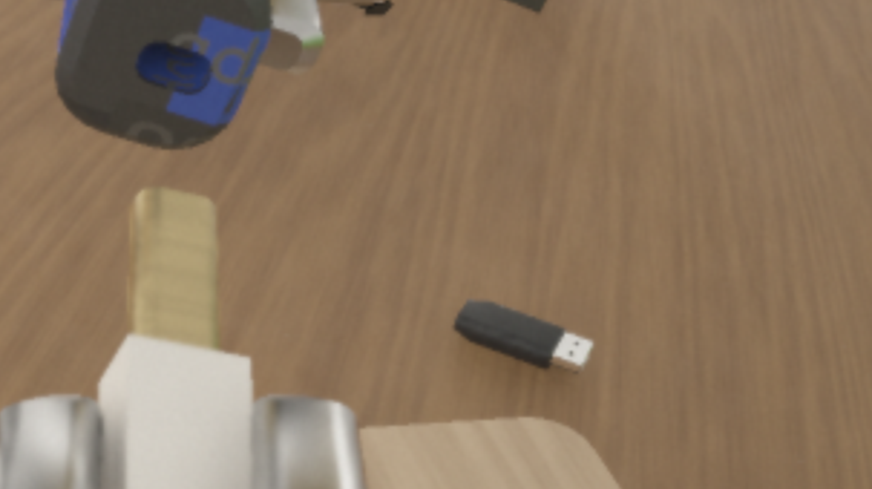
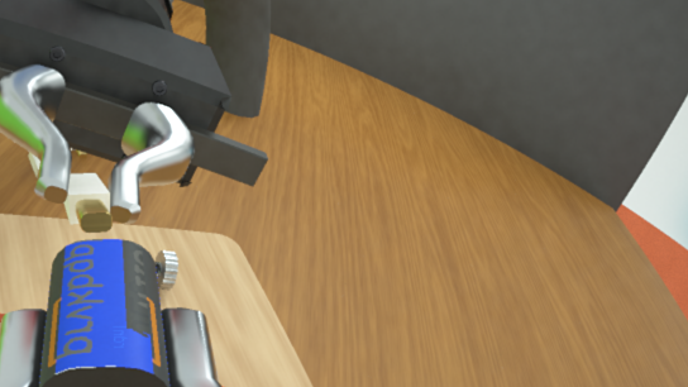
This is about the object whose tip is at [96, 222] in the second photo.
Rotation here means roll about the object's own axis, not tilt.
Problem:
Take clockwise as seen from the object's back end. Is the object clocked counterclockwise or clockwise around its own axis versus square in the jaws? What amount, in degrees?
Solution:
20° clockwise
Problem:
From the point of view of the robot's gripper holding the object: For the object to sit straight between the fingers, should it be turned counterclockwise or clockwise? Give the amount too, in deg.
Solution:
20° counterclockwise
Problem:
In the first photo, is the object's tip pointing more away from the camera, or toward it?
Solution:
away
